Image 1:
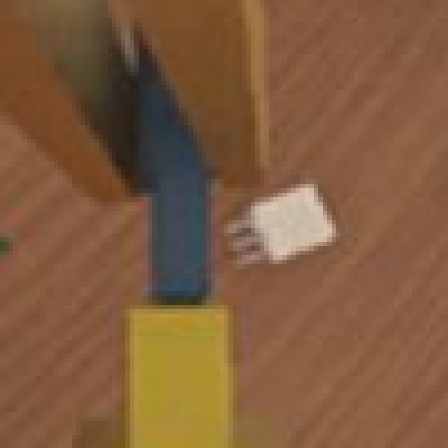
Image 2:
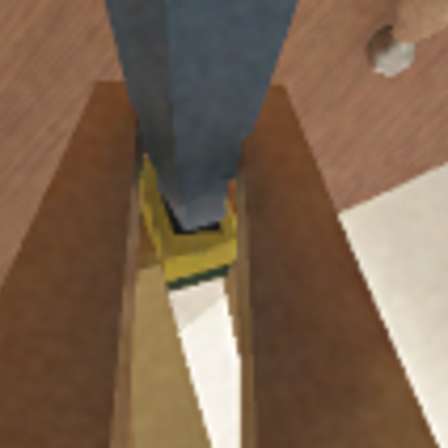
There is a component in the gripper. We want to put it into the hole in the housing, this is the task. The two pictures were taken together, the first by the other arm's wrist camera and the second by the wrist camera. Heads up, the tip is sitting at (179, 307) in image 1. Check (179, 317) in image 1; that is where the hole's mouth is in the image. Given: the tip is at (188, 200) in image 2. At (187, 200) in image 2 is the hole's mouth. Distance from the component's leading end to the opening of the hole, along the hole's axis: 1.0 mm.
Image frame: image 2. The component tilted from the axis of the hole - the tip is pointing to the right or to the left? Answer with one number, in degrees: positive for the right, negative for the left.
1

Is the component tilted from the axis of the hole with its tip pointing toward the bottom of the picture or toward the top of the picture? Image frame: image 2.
down

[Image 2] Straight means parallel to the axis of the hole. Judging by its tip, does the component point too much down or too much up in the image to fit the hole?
down

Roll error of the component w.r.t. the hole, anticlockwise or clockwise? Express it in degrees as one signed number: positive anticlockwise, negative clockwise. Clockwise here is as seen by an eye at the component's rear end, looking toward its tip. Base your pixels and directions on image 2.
13

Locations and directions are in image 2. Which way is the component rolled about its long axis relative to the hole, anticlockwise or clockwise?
anticlockwise
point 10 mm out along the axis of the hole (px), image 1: (179, 215)
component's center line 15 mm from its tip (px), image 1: (178, 159)
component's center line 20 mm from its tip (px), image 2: (189, 136)
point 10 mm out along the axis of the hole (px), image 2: (190, 177)
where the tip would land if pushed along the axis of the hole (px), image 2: (187, 202)
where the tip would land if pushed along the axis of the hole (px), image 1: (179, 317)

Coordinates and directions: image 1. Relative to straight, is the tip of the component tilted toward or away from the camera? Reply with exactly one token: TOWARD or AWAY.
TOWARD

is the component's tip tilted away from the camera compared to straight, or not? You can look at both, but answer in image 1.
no
